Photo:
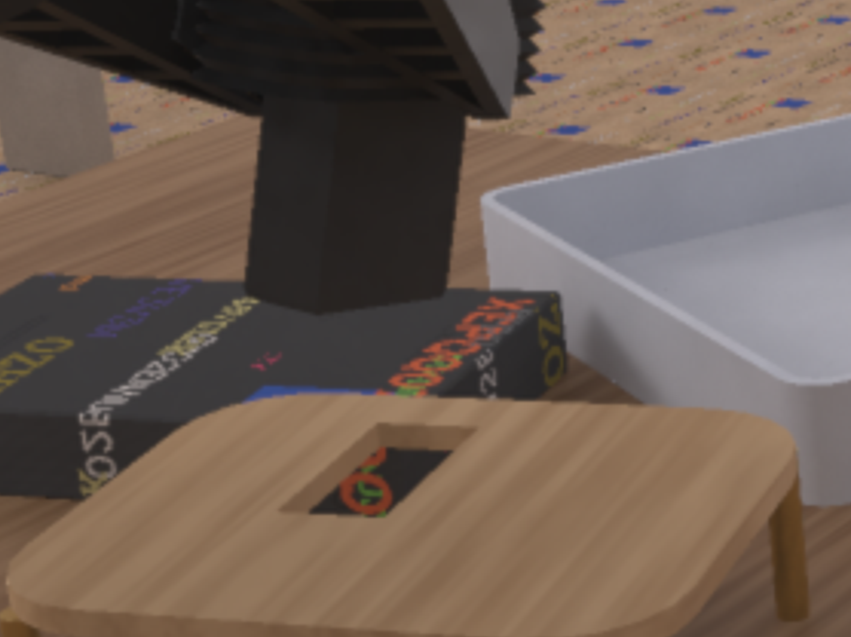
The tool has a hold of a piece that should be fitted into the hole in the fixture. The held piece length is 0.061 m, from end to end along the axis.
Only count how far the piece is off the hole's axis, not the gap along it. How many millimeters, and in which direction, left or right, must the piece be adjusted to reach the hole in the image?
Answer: 1.7 mm, right

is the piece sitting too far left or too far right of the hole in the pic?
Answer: too far left

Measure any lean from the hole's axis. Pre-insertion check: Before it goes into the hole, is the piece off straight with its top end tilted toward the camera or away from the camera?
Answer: Its top end is tilted 6.8° away from the camera.

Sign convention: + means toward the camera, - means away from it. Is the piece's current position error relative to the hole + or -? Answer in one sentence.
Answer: The error is +.

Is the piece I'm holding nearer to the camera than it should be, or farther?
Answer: It's nearer than it should be.

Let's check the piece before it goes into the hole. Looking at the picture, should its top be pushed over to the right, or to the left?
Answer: Left
